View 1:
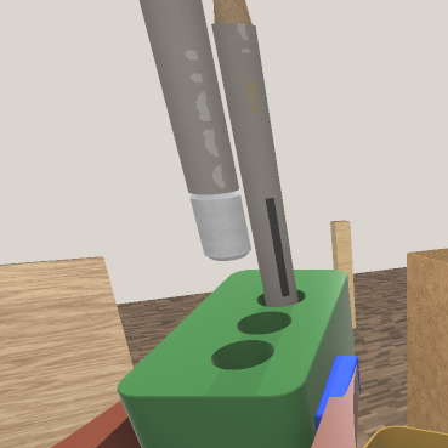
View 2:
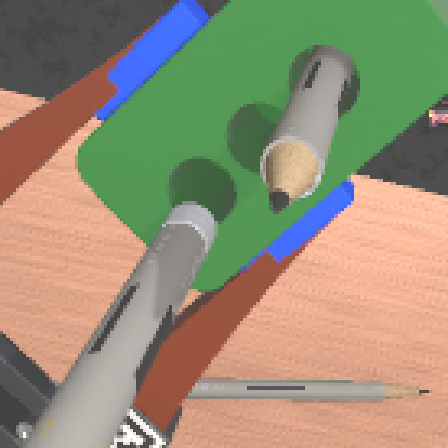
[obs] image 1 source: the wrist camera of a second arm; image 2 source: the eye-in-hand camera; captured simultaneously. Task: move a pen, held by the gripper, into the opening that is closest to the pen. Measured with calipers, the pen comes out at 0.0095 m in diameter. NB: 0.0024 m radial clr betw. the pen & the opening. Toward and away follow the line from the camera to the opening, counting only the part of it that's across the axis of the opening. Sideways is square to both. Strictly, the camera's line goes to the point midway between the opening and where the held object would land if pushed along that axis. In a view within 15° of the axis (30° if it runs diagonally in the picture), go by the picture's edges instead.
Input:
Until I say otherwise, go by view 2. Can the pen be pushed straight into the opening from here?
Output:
Yes. It's lined up and straight, so push it straight in.
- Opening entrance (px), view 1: [243, 354]
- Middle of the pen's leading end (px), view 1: [229, 255]
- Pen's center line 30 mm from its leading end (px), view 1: [191, 91]
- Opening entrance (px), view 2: [201, 192]
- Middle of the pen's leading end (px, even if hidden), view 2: [192, 225]
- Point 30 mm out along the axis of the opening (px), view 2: [175, 236]
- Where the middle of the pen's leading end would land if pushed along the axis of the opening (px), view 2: [211, 192]
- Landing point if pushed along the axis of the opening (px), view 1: [250, 350]
